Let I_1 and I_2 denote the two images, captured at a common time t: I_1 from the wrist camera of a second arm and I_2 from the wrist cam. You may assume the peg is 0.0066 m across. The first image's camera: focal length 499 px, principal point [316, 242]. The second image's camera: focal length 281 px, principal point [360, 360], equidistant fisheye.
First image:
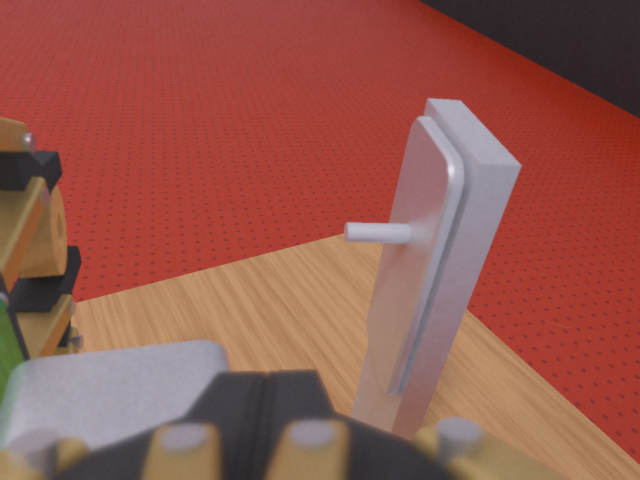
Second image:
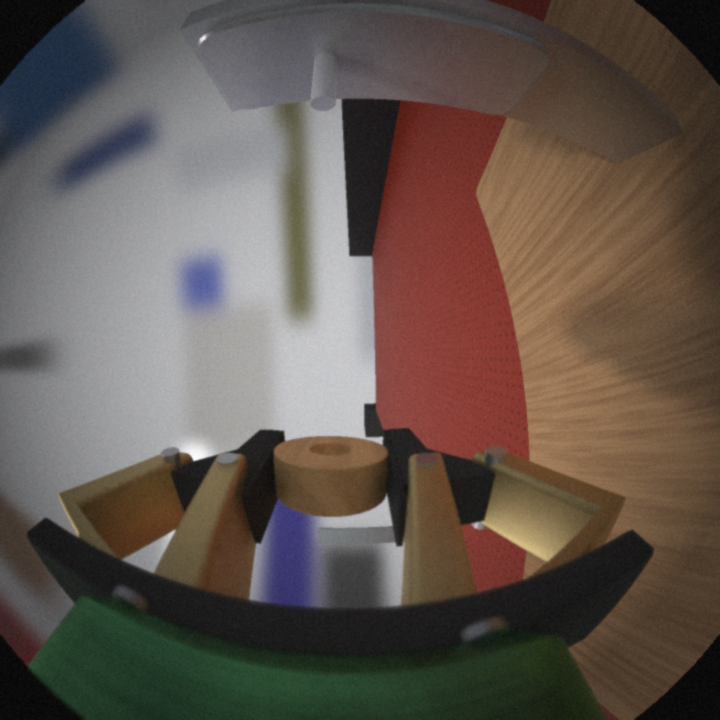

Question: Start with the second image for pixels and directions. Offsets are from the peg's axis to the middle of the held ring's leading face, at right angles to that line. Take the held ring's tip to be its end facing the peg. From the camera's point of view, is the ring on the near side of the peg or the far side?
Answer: The near side.
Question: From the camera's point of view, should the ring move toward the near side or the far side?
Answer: Toward the far side.
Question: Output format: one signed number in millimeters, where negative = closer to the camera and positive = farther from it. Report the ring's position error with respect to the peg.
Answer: -0.9
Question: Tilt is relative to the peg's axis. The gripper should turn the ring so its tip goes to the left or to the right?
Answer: So the tip goes to the left.
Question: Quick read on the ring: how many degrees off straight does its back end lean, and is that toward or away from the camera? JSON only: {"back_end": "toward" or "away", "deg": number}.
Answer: {"back_end": "toward", "deg": 11}
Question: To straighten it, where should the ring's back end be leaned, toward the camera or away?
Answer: It should be leaned away from the camera.
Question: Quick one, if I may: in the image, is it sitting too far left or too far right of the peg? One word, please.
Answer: right
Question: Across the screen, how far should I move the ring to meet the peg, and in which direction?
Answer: 0.9 mm to the left
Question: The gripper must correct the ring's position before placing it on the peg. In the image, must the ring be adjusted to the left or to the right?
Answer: To the left
